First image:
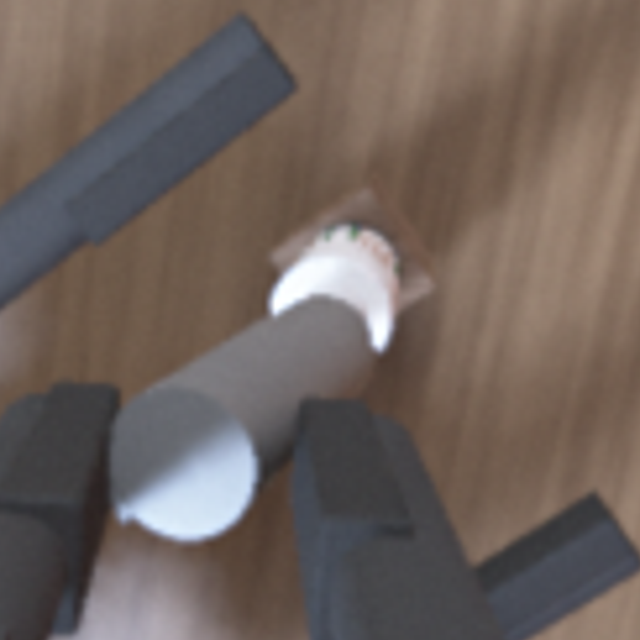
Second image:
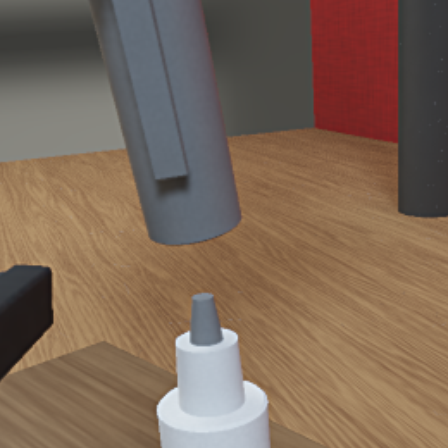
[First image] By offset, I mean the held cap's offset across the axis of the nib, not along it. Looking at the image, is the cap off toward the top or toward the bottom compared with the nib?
It's off toward the top of the image.
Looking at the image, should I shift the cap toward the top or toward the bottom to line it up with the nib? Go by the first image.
Shift it toward the bottom of the image.
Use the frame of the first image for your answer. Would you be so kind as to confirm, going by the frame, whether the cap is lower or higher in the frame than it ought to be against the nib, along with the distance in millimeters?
Higher, 1.6 mm
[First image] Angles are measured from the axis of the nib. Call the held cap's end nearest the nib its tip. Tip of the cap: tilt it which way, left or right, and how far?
9° to the left
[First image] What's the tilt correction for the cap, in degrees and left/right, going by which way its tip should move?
9° left
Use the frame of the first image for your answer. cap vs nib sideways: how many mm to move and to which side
1.4 mm, left
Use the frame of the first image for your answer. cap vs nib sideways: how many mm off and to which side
1.4 mm, right
